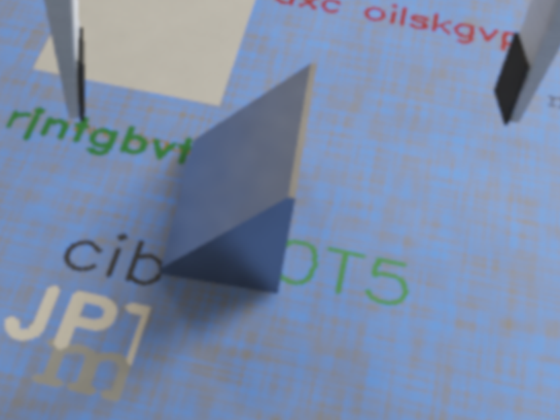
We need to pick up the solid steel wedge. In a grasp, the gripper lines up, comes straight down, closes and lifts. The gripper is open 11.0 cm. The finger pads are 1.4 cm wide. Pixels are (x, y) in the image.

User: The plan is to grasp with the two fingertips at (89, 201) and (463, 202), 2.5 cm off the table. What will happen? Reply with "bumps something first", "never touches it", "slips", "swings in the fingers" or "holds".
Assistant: swings in the fingers
